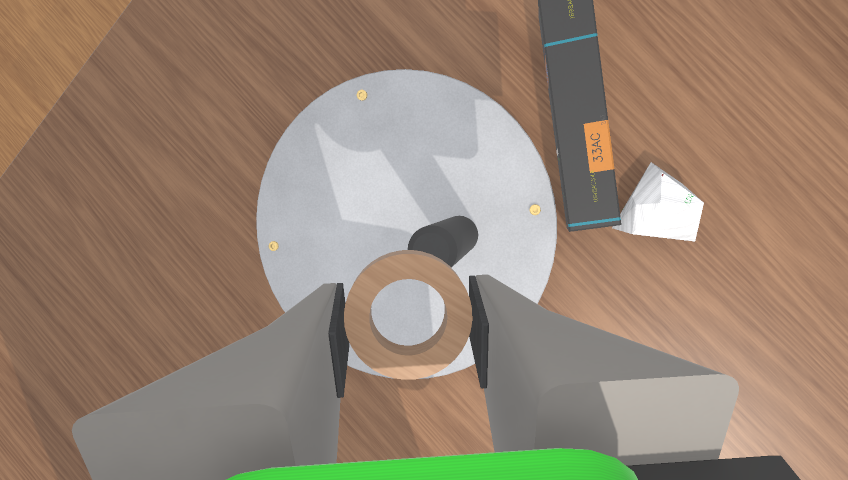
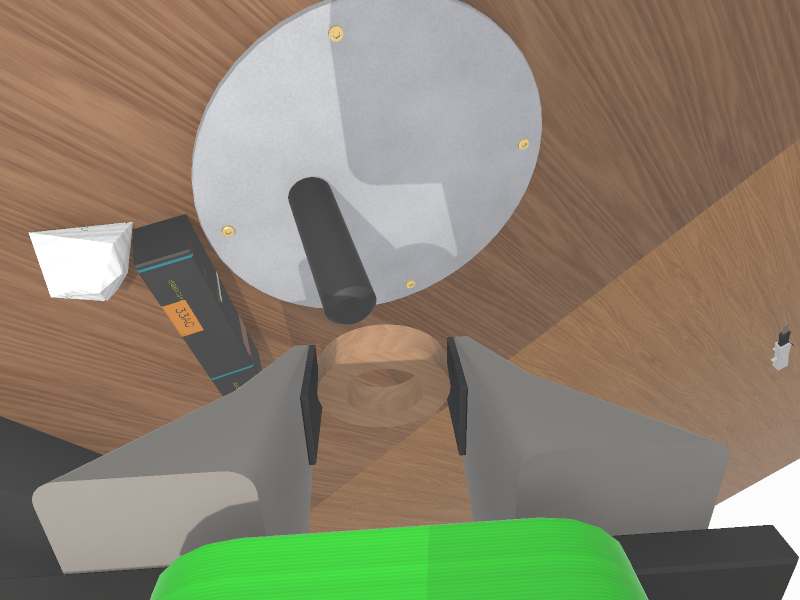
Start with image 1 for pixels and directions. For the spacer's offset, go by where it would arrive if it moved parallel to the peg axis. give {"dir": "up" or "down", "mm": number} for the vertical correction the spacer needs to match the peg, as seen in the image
{"dir": "up", "mm": 10.9}
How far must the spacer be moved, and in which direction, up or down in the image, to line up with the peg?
10.9 mm up
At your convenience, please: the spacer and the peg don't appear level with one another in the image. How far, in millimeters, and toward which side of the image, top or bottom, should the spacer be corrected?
Toward the top, 10.9 mm
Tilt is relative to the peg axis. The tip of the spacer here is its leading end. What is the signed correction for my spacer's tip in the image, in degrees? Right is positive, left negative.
15°
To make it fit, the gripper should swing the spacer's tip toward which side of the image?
Right
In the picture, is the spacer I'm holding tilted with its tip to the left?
Yes
